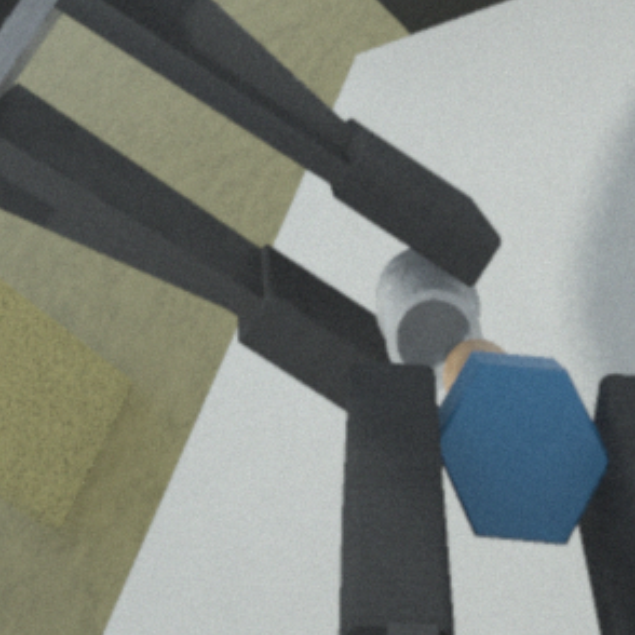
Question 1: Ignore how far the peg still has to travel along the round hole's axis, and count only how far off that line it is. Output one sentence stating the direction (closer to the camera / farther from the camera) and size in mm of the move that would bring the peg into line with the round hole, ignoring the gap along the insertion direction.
Move it 3 mm closer to the camera.

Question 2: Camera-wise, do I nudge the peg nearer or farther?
nearer

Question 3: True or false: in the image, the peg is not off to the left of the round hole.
True

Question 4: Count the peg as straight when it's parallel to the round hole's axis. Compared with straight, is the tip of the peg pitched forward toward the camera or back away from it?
The tip is pitched back away from the camera.

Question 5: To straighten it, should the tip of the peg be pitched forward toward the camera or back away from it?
The tip should be pitched forward toward the camera.

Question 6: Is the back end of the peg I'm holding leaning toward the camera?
Yes.
